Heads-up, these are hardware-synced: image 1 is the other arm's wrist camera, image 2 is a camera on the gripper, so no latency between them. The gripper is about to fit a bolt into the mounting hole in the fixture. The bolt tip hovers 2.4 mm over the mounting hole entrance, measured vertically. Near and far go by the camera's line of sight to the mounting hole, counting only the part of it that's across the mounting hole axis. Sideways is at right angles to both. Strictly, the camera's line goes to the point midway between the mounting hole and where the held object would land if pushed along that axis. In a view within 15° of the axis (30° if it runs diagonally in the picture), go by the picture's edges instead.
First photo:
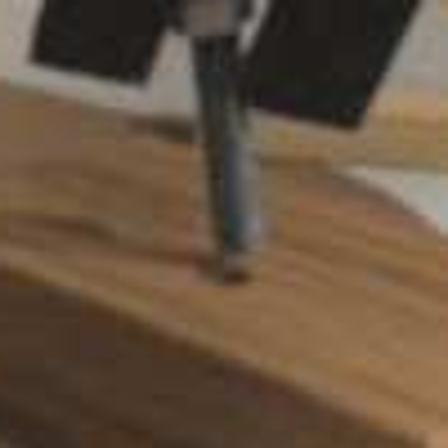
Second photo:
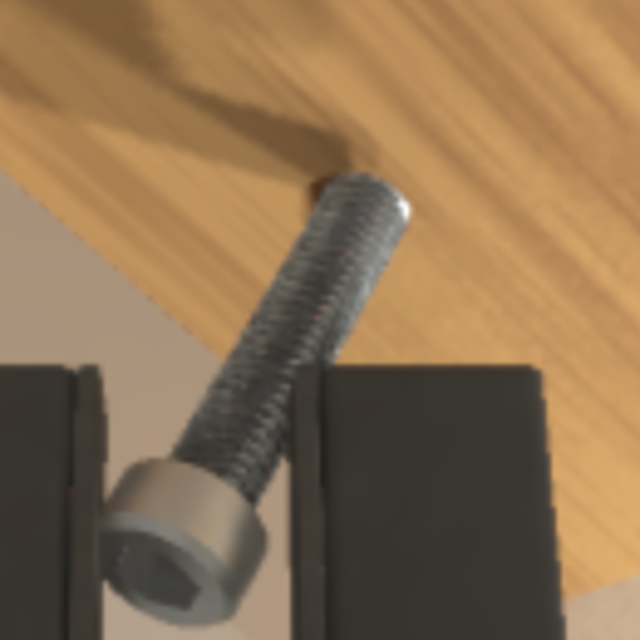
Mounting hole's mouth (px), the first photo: (223, 276)
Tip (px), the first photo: (239, 249)
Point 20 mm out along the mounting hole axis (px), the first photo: (251, 112)
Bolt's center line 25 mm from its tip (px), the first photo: (216, 48)
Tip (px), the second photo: (369, 204)
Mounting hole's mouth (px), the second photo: (346, 211)
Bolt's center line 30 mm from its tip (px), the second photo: (177, 543)
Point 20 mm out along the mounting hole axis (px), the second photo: (309, 432)
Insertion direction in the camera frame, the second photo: [0.17, -0.67, 0.73]
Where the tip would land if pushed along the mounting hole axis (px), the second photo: (372, 180)
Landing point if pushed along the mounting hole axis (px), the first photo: (235, 268)
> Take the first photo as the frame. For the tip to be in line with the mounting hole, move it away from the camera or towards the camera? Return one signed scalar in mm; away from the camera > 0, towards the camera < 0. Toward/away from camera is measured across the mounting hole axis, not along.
-3.3
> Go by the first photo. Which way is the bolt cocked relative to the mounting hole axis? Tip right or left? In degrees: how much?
Right, 15 degrees
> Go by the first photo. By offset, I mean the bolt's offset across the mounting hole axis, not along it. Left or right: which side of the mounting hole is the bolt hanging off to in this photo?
right
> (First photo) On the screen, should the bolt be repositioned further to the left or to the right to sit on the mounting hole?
It should be repositioned further to the left.
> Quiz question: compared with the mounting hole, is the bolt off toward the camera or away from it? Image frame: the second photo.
Toward it
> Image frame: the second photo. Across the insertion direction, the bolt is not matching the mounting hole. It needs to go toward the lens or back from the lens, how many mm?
Back from the lens, 3.2 mm.
